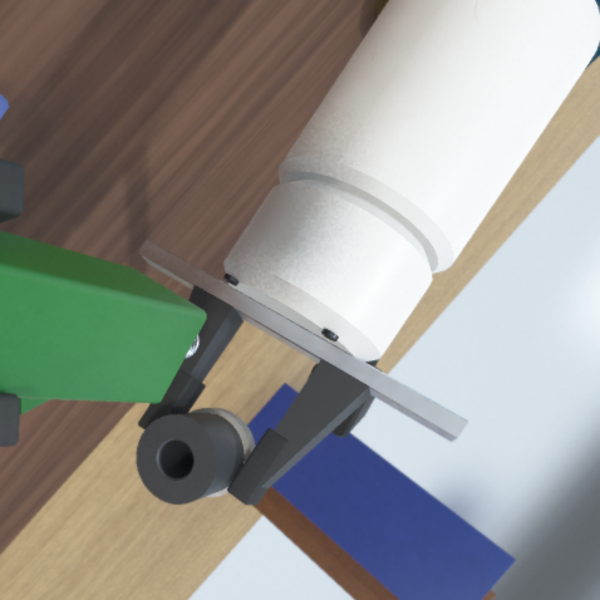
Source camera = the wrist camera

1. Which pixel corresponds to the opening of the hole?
(175, 459)
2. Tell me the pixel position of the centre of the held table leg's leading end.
(183, 341)
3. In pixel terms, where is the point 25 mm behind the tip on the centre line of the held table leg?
(137, 333)
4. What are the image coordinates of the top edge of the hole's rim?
(174, 440)
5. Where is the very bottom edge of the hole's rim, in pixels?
(175, 478)
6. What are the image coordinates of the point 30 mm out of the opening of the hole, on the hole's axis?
(123, 471)
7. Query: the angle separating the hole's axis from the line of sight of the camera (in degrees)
26
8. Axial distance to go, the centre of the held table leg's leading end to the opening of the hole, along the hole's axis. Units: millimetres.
13 mm
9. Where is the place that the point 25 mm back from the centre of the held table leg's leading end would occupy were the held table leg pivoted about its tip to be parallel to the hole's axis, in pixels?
(138, 332)
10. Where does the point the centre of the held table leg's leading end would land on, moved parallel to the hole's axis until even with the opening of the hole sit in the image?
(201, 344)
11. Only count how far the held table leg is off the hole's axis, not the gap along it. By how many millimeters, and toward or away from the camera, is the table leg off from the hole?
10 mm toward the camera.
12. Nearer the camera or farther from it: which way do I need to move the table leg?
Farther from it.
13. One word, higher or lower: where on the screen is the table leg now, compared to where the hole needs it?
higher
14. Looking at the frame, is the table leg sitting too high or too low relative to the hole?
Too high
